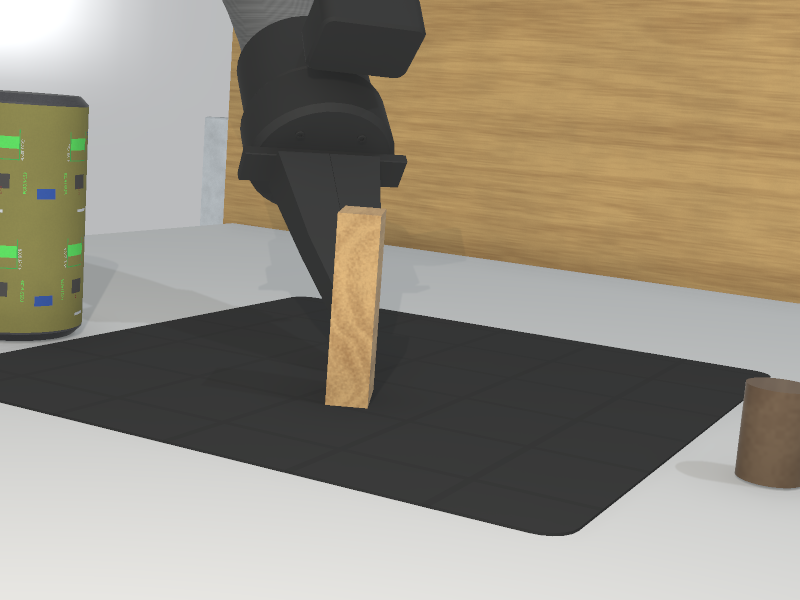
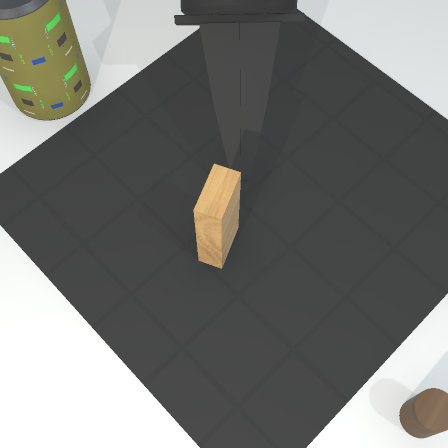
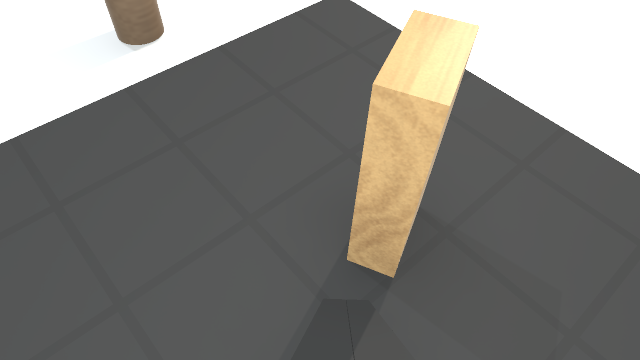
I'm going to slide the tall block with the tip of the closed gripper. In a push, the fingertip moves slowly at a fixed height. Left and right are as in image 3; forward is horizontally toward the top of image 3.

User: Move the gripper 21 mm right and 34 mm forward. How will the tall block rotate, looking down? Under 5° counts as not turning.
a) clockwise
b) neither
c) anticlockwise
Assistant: c
